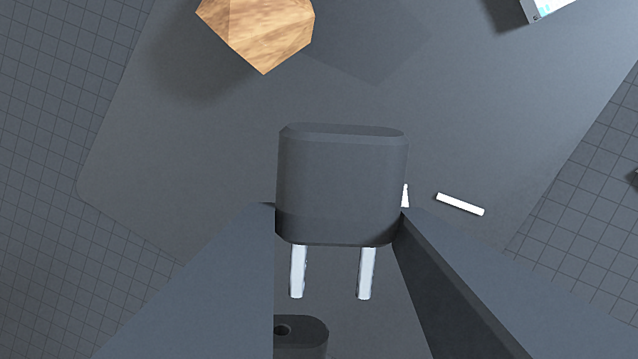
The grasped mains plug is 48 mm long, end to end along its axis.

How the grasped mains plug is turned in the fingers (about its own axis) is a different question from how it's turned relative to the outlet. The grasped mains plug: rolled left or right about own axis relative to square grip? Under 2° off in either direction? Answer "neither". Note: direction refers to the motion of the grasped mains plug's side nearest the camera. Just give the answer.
neither

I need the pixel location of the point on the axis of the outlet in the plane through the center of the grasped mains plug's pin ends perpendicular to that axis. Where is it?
[248, 295]

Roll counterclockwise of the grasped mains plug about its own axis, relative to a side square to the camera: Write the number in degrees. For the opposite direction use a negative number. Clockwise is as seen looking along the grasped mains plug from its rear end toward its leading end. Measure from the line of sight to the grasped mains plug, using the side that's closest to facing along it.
9

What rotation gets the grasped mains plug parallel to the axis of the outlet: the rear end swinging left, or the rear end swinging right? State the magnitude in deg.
0°

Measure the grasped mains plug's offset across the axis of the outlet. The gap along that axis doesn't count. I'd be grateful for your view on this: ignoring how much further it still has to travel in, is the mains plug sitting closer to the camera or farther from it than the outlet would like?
farther

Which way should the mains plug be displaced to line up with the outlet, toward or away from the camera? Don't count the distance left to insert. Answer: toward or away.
toward

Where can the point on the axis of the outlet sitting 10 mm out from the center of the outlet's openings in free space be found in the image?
[248, 298]

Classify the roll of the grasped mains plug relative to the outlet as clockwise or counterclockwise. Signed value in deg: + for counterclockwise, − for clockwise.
0

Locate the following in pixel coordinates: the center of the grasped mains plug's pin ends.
[329, 296]

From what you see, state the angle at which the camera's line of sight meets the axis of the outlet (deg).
54

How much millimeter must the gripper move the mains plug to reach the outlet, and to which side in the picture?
22.5 mm to the left

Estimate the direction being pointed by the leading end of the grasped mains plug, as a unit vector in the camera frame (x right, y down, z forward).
[-0.08, 0.95, 0.31]

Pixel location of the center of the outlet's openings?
[248, 329]

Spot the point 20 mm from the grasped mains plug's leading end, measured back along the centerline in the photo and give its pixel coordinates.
[335, 231]

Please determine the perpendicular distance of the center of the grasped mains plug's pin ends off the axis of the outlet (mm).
22.6
